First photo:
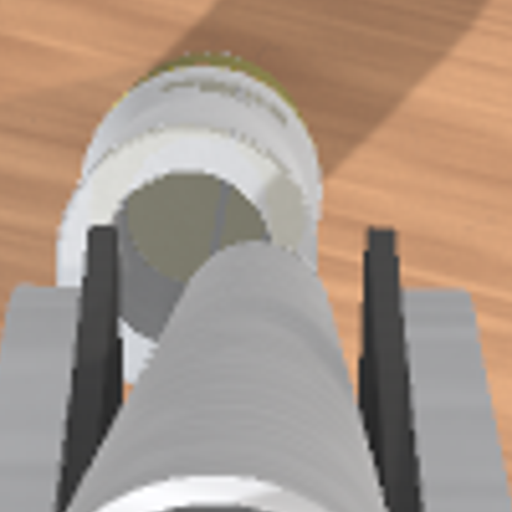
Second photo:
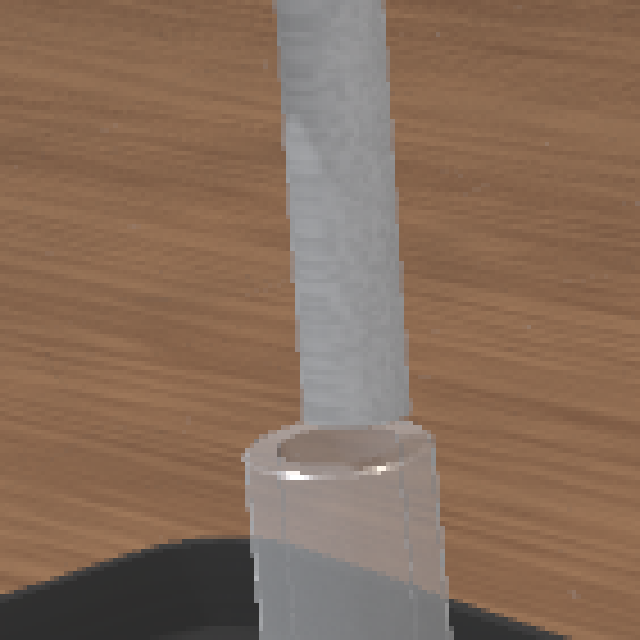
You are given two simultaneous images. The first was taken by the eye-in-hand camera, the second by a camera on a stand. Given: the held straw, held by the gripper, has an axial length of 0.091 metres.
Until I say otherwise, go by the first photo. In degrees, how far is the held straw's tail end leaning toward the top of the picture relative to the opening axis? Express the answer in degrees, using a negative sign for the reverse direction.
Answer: 4

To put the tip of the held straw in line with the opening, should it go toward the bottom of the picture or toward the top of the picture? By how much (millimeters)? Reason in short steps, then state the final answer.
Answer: Leading end at x=255, y=320, opening at x=187, y=259
Gap along the axis ≈ 4.6 mm
Pushed straight in, it lands at x=255, y=309
Its miss has a component of 50.1 px toward the bottom of the picture
Scale that way ≈ 14.34 px/mm
Offset = 50.1 / 14.34 = 3.5 mm
So: Up, 3.5 mm

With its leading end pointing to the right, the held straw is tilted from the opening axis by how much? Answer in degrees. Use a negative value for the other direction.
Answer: 1
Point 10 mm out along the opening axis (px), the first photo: x=182, y=280
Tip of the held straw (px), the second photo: x=356, y=414
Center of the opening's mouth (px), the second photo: x=338, y=444
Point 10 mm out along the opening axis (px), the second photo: x=329, y=348
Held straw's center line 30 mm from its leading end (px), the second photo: x=336, y=113
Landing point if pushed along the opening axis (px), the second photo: x=360, y=460

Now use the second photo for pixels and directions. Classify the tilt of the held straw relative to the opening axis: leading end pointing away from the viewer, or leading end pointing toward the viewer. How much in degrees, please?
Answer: Toward, 4°
